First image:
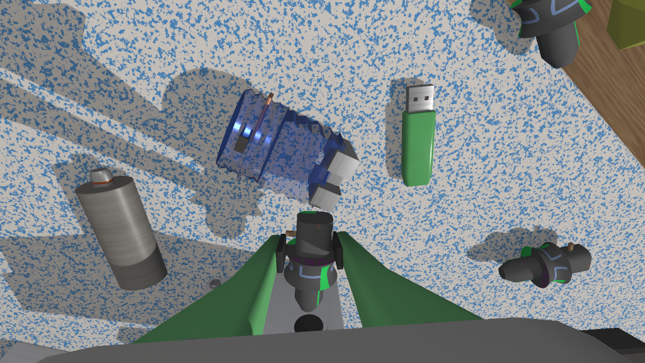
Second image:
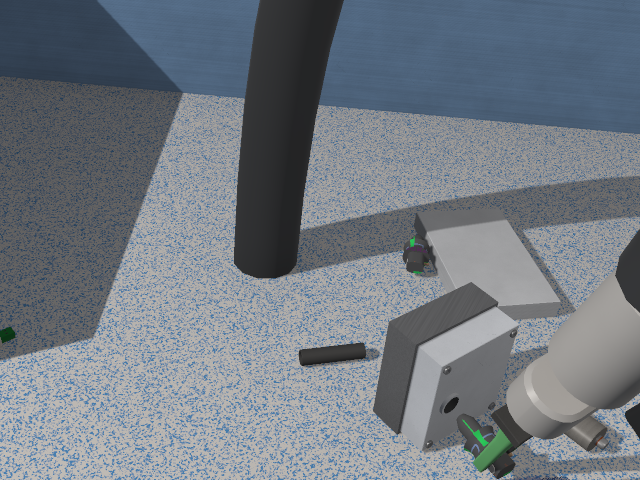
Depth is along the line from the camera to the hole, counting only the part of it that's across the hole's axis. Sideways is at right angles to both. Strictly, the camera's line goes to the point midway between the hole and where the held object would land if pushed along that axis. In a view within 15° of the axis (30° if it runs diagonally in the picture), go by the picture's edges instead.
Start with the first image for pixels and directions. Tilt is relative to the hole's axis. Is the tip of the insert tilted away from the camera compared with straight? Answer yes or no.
no
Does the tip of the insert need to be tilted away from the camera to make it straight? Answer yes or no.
yes
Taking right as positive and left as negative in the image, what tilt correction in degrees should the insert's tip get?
6°
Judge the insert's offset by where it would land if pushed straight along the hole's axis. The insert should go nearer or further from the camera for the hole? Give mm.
Nearer, 3 mm.
